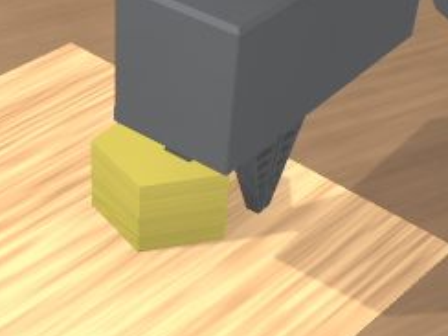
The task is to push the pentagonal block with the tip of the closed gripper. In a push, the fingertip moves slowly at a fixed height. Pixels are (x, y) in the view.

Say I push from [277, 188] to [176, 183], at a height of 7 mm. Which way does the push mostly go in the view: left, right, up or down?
left

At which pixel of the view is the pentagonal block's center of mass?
[166, 176]

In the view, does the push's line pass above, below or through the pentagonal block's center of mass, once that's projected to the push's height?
Above it

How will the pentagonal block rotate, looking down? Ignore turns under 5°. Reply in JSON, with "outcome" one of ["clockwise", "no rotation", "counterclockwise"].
{"outcome": "counterclockwise"}
